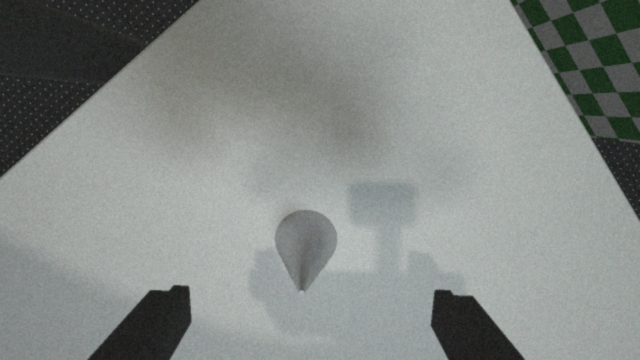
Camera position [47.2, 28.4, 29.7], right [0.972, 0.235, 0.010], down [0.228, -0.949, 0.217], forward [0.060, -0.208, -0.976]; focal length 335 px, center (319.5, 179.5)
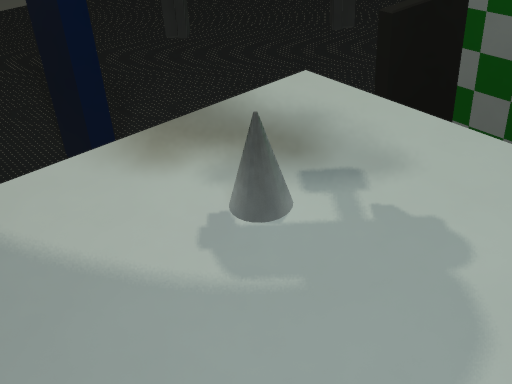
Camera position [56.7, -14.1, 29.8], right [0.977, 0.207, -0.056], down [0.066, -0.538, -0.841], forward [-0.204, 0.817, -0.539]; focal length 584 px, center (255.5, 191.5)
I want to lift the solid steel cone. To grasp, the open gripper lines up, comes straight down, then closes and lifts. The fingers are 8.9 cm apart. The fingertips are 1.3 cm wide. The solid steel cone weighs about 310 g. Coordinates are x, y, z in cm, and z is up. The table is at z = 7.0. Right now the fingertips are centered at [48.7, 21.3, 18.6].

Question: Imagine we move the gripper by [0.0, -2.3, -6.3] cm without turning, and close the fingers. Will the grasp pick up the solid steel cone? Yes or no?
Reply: Yes
